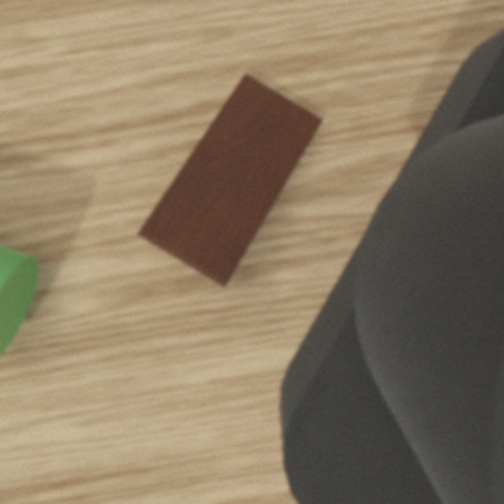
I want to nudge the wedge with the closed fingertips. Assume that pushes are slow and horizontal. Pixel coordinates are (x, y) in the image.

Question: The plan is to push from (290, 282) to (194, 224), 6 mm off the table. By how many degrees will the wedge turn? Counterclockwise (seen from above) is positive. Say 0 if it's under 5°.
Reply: -22
